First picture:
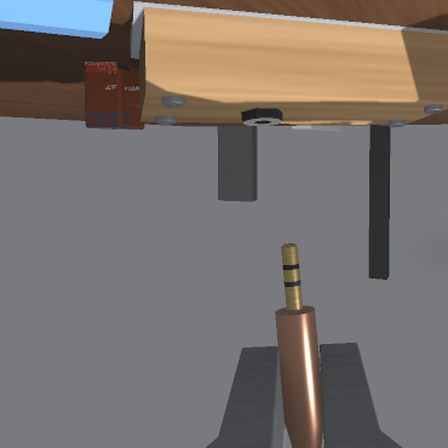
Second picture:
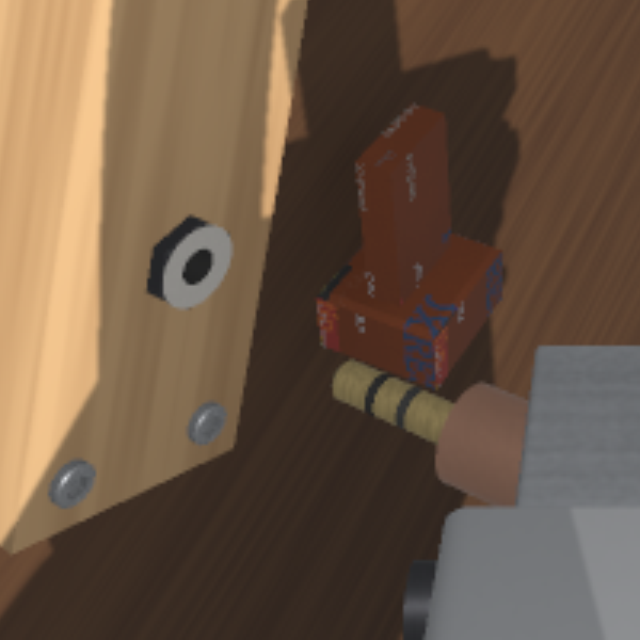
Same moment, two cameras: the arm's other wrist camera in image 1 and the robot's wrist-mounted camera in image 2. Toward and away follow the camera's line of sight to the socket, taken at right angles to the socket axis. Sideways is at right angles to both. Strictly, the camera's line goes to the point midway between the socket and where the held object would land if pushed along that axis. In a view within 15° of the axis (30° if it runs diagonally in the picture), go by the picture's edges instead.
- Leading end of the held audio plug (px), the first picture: (289, 244)
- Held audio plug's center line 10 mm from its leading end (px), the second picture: (429, 416)
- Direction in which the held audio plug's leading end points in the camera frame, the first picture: [-0.09, -0.99, 0.06]
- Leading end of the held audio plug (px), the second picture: (341, 377)
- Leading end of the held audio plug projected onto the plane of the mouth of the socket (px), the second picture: (136, 267)
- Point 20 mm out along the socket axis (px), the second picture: (335, 338)
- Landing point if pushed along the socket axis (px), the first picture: (281, 114)
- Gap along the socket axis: 28.2 mm
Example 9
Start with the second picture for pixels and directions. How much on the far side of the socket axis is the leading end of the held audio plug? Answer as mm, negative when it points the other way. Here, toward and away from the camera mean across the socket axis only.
-8.0
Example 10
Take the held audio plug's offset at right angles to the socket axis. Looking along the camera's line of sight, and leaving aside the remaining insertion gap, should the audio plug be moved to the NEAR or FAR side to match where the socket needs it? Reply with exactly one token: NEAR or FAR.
FAR
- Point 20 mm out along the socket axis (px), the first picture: (266, 207)
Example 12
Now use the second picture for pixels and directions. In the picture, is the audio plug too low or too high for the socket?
It's too low in the picture.
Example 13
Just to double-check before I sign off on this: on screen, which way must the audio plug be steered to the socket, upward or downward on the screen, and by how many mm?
Upward, 2.8 mm
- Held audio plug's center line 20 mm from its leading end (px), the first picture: (297, 339)
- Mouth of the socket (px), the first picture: (262, 122)
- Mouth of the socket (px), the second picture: (197, 266)
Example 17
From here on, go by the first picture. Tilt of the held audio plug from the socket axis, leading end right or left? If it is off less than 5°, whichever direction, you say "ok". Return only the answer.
ok
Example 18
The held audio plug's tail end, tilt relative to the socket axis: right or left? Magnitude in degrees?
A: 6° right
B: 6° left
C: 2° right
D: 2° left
C
